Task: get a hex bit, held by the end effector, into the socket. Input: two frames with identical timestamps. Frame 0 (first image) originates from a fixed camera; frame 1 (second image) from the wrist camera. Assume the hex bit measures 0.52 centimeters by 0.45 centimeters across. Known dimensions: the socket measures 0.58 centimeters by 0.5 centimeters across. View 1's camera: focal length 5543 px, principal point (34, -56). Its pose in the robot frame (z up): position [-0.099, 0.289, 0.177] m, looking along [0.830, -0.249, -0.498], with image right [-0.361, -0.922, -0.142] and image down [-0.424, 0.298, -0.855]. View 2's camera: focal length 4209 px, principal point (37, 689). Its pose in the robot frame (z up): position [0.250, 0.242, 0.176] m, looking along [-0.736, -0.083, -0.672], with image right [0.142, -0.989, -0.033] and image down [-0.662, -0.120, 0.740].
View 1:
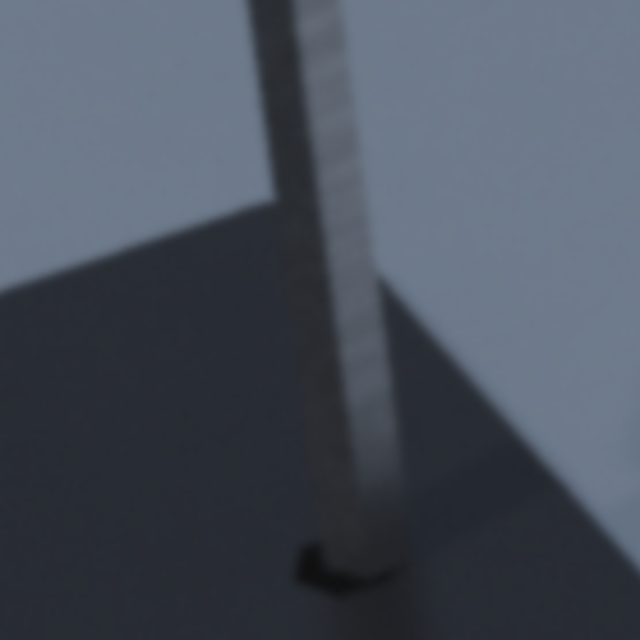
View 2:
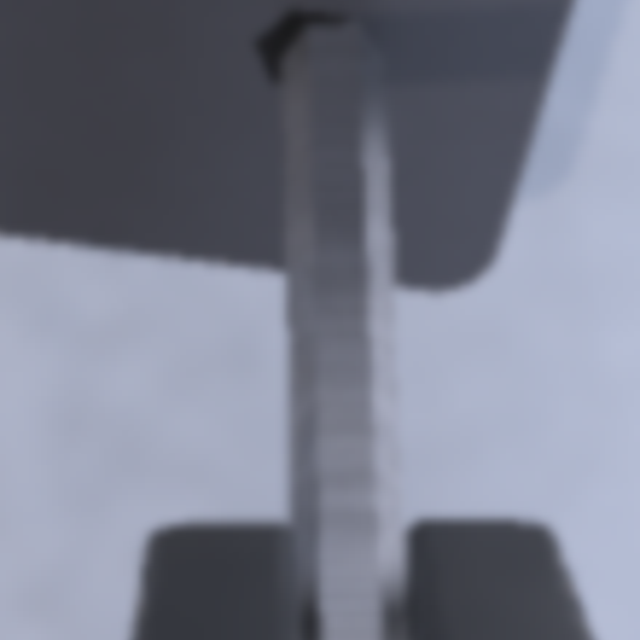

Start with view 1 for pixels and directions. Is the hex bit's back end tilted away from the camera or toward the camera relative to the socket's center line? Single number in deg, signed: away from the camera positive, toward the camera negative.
-0.2

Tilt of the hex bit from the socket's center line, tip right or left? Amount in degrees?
Left, 0.3 degrees

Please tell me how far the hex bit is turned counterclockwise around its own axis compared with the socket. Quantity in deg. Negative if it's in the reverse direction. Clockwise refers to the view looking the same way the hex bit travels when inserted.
9.9

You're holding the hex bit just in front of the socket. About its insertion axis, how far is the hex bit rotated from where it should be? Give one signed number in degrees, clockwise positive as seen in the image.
-9.9°

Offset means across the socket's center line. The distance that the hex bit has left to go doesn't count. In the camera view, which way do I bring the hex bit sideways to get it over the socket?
To the left

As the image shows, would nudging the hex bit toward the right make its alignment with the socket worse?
Yes
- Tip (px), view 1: (367, 552)
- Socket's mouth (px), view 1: (345, 563)
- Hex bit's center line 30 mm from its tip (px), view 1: (301, 57)
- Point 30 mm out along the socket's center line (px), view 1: (274, 67)
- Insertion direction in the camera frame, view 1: [0.14, 0.86, 0.50]
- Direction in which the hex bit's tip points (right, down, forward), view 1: [0.14, 0.85, 0.50]
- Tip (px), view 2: (333, 55)
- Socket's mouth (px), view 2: (308, 50)
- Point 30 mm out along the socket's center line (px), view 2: (315, 465)
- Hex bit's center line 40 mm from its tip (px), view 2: (349, 633)
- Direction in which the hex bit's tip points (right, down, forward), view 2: [0.03, -0.74, 0.67]
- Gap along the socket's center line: 0 mm
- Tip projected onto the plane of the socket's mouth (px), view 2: (333, 53)
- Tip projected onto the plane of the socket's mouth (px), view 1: (367, 554)
